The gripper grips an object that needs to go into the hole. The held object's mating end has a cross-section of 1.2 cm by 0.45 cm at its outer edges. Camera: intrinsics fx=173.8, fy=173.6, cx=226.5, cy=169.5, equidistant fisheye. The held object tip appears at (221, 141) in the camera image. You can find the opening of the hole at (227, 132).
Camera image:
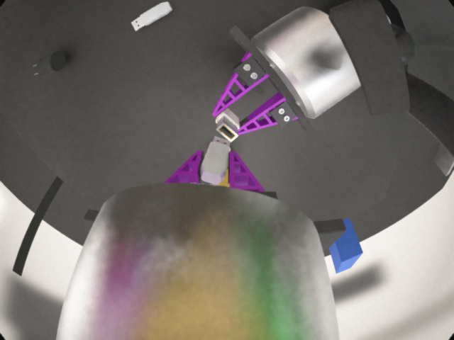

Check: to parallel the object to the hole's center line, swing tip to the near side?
yes
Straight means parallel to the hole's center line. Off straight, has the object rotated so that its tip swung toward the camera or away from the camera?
Away from the camera
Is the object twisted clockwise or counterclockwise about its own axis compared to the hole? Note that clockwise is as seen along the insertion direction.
counterclockwise
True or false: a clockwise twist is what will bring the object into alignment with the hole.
True
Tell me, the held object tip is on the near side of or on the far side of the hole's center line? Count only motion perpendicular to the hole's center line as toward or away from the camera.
far side
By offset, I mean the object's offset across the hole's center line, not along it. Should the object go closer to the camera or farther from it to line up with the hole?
Closer
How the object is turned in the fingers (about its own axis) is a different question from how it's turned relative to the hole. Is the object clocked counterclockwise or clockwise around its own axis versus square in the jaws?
clockwise
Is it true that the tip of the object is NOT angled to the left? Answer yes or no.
yes
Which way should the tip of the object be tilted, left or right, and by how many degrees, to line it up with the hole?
Left, 5 degrees
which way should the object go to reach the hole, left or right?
right
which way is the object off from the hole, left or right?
left
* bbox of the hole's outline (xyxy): [218, 125, 235, 139]
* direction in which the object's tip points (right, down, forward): [0.10, -0.59, 0.80]
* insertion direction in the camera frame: [0.02, -0.65, 0.76]
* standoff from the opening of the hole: 5.8 mm
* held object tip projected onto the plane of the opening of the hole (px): (222, 137)
